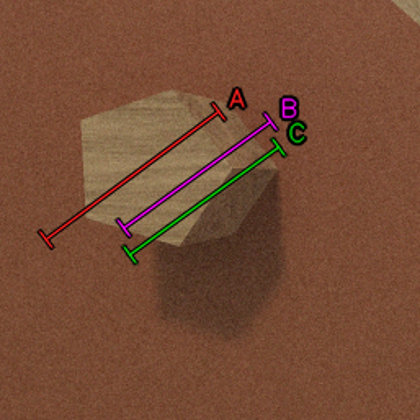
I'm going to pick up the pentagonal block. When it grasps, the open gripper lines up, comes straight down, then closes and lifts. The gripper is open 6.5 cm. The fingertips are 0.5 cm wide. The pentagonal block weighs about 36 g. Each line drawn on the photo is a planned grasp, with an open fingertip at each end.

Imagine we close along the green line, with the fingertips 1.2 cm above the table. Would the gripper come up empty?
No
